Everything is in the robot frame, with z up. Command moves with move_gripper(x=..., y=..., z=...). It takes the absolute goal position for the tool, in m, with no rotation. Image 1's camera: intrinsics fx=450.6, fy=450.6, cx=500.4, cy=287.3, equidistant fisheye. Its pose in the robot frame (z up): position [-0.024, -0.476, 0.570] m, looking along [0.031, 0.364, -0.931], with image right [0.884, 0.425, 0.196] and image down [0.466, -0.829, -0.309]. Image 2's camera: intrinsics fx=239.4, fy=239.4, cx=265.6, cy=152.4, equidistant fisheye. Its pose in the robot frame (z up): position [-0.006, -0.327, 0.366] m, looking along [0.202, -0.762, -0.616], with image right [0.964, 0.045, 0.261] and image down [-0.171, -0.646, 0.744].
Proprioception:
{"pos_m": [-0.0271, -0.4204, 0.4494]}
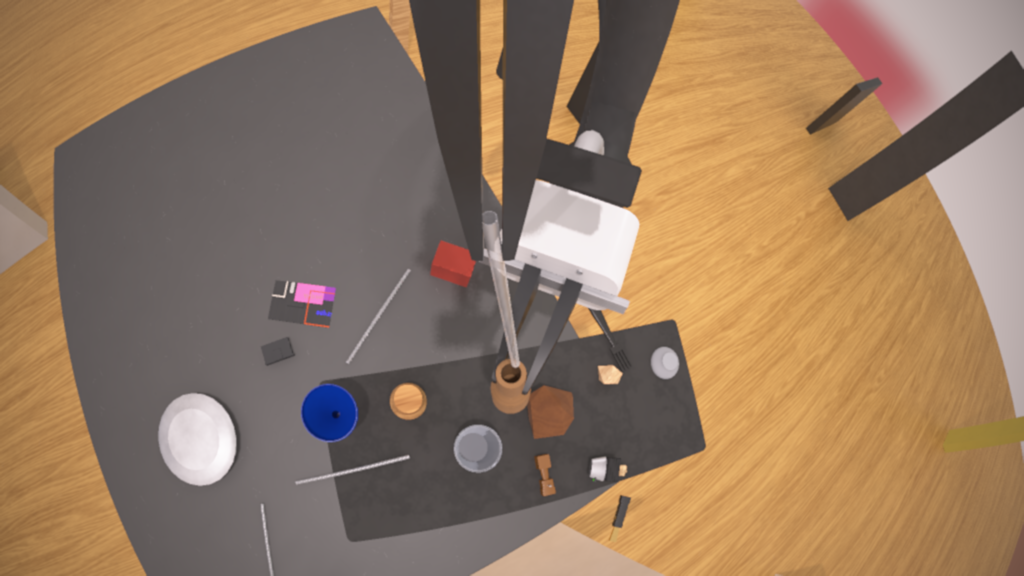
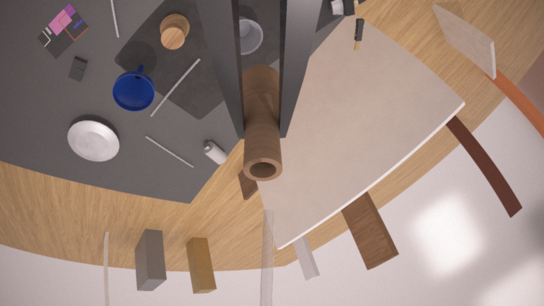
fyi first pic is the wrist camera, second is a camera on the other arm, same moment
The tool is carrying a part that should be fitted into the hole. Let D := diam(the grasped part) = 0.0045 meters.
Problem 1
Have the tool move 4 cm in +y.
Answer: move_gripper(x=-0.0271, y=-0.3804, z=0.4494)
